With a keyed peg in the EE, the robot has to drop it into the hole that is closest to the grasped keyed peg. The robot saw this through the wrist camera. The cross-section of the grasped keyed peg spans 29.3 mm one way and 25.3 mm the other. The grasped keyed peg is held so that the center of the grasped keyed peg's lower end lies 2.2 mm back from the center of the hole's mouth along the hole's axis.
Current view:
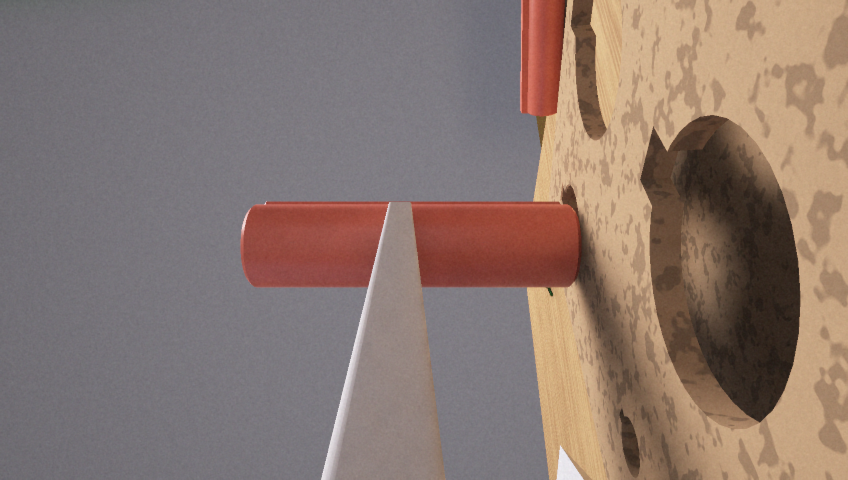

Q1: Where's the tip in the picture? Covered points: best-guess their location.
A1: [570, 245]

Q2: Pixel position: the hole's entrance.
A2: [570, 225]

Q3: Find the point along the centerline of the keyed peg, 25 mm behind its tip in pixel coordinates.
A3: [488, 245]

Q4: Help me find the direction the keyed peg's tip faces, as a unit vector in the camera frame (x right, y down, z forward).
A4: [1.00, 0.00, 0.00]

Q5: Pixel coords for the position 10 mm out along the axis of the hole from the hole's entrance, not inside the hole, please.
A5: [539, 227]

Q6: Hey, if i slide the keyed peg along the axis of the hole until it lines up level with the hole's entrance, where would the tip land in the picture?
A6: [577, 245]

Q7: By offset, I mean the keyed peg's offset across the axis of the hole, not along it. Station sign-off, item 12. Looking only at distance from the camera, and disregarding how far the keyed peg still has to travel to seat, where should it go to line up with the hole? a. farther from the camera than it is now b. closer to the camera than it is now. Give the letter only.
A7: a

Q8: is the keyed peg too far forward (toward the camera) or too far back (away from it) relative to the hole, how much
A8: too far forward, 9.0 mm

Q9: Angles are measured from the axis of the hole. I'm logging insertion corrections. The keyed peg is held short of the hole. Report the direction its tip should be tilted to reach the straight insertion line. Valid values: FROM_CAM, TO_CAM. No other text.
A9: TO_CAM

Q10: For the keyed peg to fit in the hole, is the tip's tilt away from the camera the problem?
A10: Yes

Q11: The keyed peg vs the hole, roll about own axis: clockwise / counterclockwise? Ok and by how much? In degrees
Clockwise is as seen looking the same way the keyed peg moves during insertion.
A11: 2° clockwise

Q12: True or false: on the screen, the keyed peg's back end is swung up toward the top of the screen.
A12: True

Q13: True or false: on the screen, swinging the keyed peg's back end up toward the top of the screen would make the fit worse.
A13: True
